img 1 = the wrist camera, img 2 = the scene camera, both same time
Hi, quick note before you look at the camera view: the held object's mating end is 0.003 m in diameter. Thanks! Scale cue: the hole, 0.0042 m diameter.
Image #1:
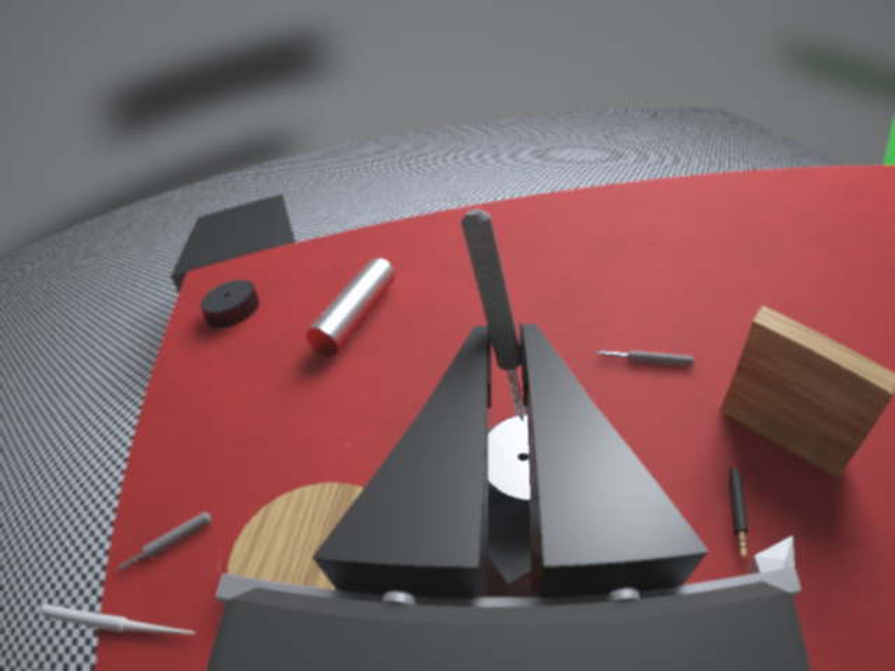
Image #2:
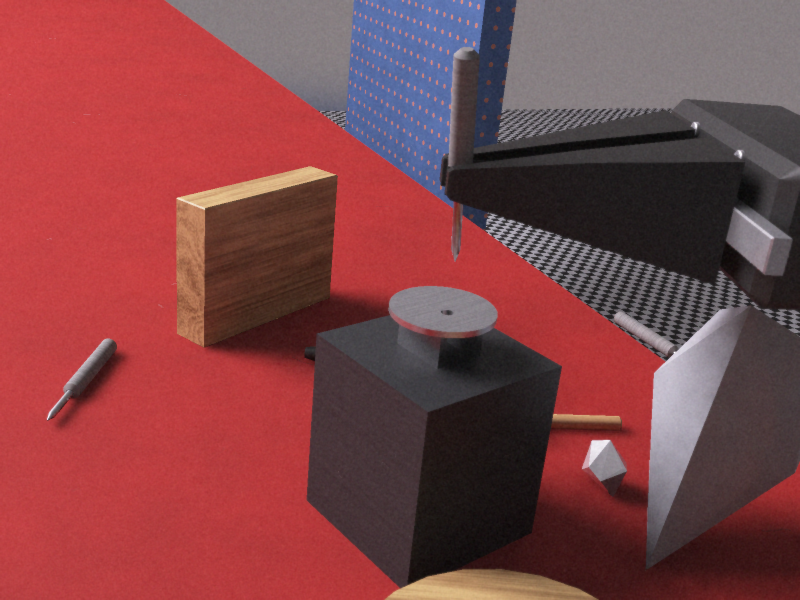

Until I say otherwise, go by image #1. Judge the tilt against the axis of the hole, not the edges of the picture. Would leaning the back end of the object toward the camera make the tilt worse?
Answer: No
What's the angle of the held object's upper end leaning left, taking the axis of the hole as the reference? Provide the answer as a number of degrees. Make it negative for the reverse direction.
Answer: 10
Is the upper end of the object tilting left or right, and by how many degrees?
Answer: Left, 10 degrees
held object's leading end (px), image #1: [522, 422]
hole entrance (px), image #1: [522, 456]
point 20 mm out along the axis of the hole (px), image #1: [524, 418]
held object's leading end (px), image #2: [455, 261]
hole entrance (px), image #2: [447, 312]
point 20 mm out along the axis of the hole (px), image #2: [454, 256]
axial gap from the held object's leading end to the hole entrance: 18.6 mm
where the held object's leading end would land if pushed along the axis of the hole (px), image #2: [448, 313]
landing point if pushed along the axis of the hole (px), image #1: [521, 457]
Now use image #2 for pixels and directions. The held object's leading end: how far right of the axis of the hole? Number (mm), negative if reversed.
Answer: 0.5
